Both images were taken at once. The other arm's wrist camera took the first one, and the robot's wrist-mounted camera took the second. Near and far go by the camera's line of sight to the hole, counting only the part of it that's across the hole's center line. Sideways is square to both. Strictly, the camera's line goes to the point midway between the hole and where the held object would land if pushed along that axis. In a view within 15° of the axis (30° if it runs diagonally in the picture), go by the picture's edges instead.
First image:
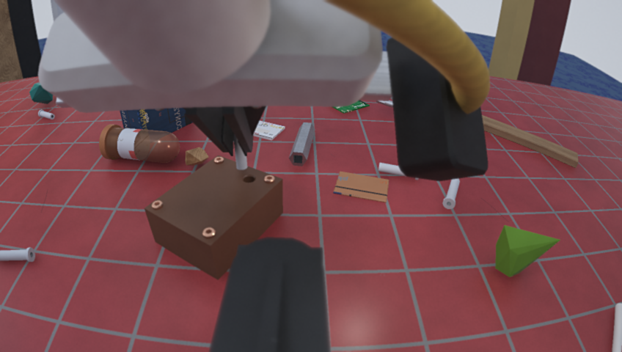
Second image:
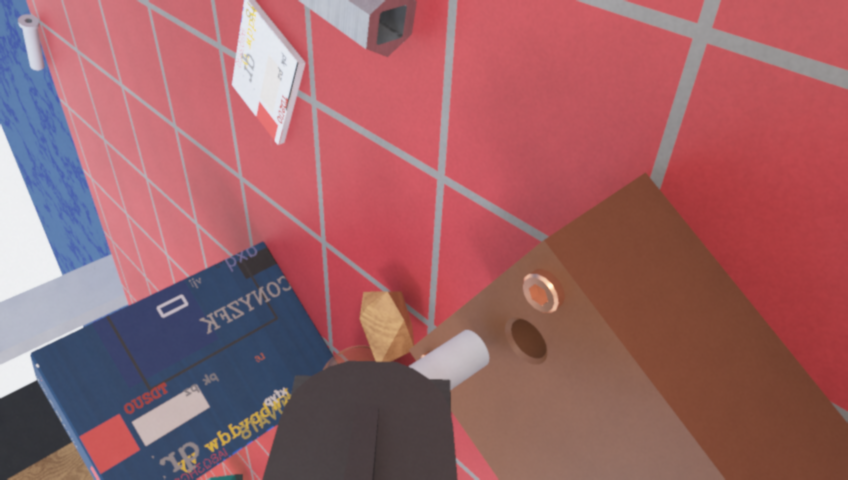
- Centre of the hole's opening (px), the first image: (249, 178)
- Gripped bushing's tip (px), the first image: (242, 167)
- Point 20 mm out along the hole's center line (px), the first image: (246, 148)
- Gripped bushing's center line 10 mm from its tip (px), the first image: (240, 152)
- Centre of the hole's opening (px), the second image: (525, 341)
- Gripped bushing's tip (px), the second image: (475, 347)
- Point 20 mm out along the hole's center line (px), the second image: (432, 414)
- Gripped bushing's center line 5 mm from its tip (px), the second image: (451, 363)
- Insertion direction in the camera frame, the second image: [0.72, -0.41, 0.56]
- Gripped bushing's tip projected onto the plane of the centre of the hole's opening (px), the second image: (488, 337)
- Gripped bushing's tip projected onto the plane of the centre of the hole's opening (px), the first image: (242, 171)
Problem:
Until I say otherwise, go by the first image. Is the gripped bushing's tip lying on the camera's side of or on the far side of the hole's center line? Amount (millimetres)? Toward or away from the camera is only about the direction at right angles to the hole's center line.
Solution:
Far side, 7.6 mm
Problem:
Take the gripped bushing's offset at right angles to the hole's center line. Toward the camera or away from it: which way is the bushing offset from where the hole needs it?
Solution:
Away
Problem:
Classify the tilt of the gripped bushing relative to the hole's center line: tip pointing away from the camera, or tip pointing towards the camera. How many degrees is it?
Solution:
Towards, 4 degrees
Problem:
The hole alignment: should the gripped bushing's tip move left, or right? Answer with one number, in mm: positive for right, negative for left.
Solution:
3.6
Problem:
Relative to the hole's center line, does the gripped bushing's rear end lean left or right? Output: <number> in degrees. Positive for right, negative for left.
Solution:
-1
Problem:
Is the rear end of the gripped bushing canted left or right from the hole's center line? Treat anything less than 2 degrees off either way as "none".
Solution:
none
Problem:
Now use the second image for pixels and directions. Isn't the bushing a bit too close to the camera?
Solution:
No
